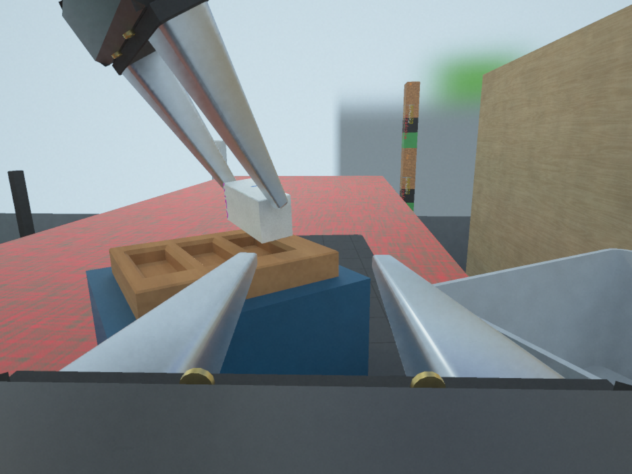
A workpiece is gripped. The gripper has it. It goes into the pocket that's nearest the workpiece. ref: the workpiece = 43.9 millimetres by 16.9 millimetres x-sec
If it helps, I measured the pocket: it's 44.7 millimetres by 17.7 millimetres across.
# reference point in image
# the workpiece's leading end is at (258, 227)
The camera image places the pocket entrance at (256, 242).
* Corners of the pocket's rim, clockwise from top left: (225, 236), (253, 232), (291, 249), (260, 255)
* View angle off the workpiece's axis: 70.0°
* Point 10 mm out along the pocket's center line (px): (255, 224)
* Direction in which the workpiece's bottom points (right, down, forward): [0.03, 0.93, 0.37]
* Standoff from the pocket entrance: 9.0 mm
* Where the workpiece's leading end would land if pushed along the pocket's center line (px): (258, 243)

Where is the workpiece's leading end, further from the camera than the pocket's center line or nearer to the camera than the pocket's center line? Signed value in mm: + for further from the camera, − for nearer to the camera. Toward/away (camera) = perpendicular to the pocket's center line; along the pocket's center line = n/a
-2.9

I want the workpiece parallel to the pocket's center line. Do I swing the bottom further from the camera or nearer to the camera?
Nearer

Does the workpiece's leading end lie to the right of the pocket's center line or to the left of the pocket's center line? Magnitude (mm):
1.0 mm right

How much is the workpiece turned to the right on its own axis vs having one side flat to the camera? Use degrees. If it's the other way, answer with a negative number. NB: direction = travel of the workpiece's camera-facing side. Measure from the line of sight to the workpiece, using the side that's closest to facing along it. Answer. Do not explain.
23.9

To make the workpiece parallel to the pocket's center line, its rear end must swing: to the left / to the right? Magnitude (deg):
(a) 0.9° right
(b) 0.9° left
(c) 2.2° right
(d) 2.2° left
c
